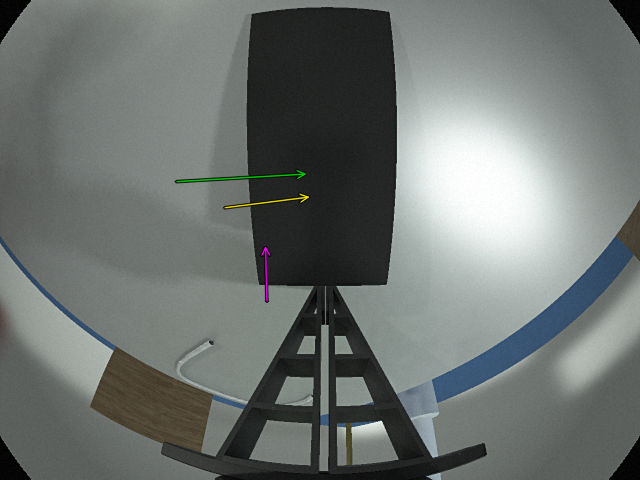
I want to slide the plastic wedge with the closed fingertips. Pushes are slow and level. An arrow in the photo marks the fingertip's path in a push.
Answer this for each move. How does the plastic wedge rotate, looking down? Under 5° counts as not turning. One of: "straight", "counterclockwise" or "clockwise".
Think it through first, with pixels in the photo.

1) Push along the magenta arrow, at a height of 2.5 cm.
Center of mass: [322, 173]
Path: [266, 301] to [265, 247]
Looking along the push, its line passes 1.7 cm left of the center of mass.
Pushing on the left turns it clockwise.
Answer: clockwise
